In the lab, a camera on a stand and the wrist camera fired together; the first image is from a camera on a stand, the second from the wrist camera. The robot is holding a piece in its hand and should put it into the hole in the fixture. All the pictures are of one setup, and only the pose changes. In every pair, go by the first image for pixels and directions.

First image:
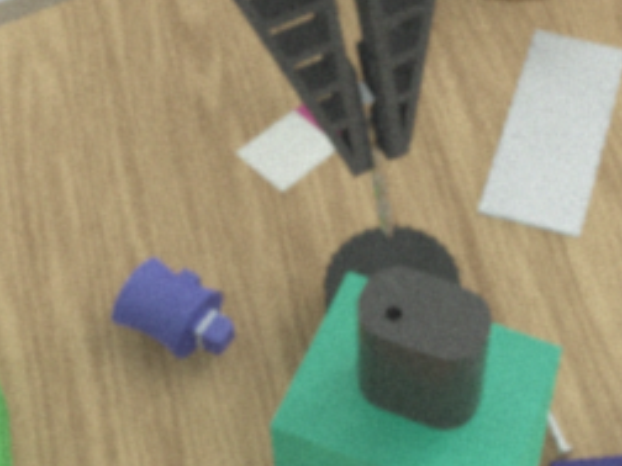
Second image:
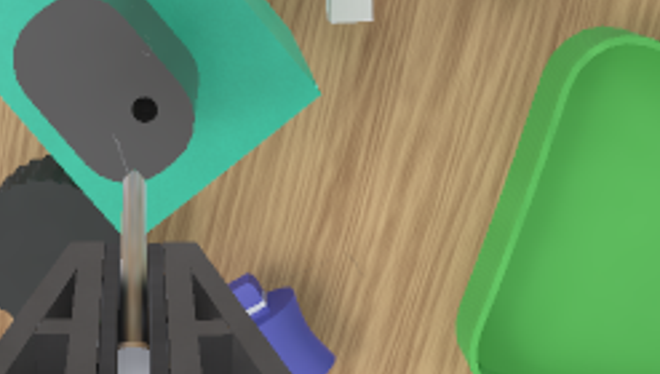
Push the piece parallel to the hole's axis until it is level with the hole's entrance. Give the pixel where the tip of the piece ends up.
[387, 312]

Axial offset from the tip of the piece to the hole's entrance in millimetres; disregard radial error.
34.5 mm

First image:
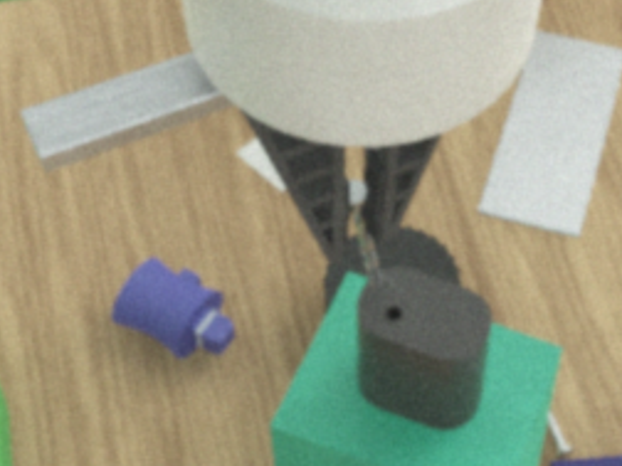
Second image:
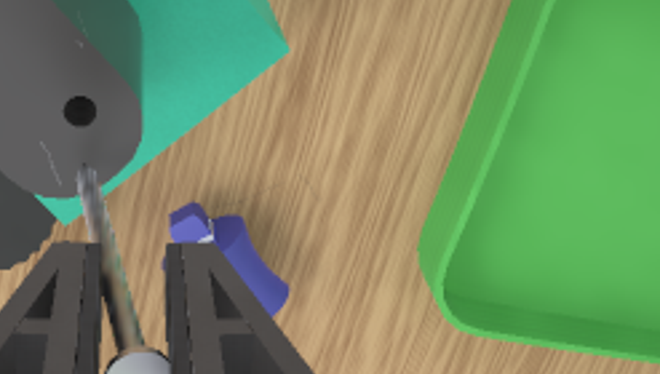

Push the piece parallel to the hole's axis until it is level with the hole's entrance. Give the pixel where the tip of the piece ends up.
[378, 291]

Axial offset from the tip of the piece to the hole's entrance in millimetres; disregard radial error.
0.2 mm

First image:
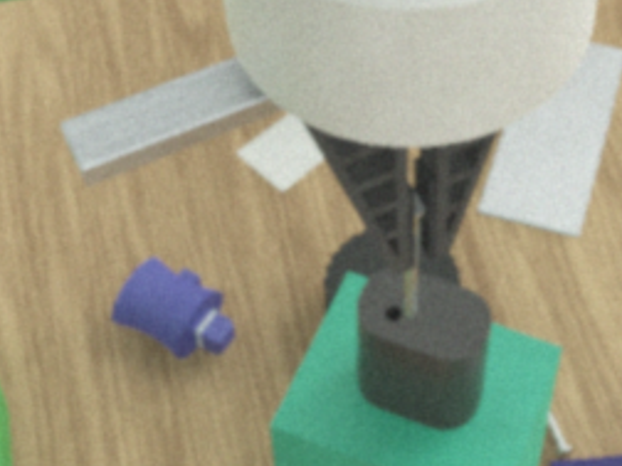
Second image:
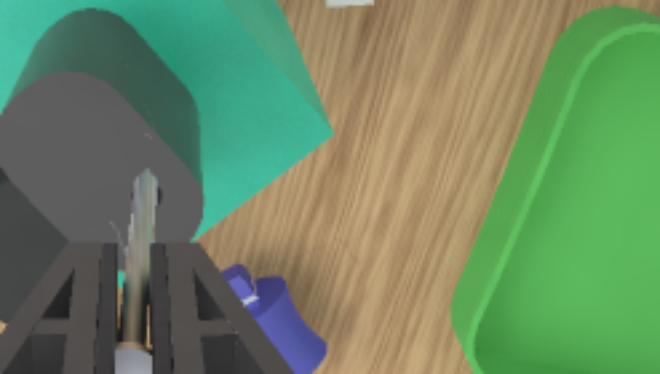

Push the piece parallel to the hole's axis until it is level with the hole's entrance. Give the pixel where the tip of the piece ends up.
[407, 340]

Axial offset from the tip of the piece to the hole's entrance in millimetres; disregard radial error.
10.0 mm
